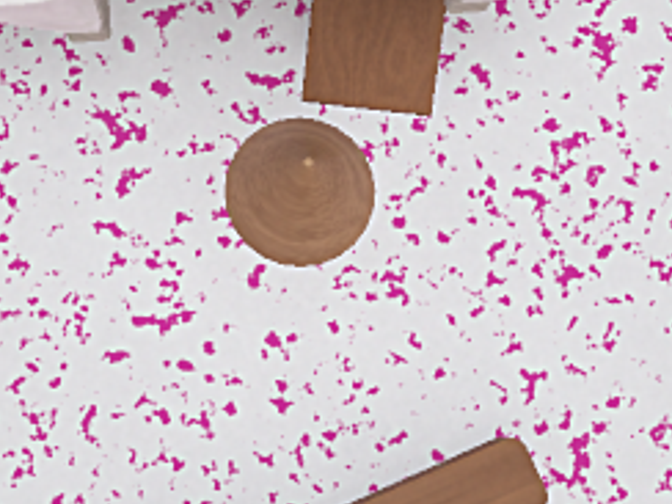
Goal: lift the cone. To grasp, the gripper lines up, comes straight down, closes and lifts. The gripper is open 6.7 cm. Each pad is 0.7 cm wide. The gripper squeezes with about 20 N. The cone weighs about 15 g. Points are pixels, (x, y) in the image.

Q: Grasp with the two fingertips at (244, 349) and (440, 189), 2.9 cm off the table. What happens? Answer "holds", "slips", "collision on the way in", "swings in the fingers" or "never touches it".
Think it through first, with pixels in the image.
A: Way in: clear.
Between the pads: nothing. They close 1.4 cm to the side of it.
Answer: never touches it
